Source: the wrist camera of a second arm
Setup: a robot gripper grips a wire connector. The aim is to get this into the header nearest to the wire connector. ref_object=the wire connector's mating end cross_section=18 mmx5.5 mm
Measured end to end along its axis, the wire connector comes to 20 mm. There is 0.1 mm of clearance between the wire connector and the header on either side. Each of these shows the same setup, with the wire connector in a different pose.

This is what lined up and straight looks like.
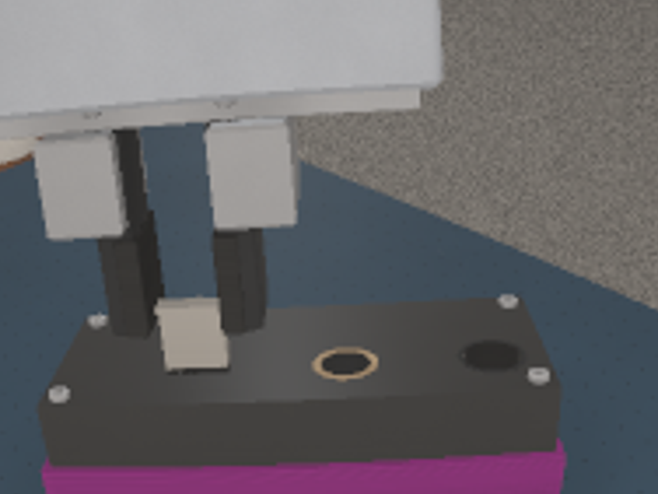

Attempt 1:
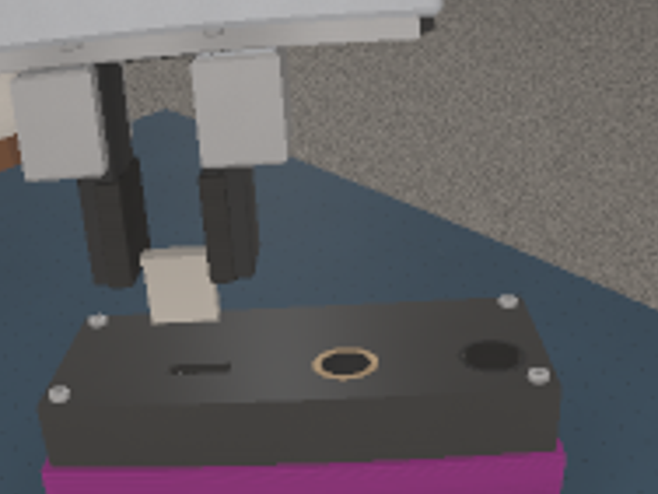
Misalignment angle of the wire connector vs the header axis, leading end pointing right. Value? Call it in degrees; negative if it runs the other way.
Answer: 0.8

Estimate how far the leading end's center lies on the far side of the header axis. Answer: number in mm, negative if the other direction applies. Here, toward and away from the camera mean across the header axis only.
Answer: -7.6

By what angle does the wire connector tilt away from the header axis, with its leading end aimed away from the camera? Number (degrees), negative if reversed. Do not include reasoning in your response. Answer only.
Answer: 2.0

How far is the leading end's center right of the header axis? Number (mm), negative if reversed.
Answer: -1.7
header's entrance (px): [199, 369]
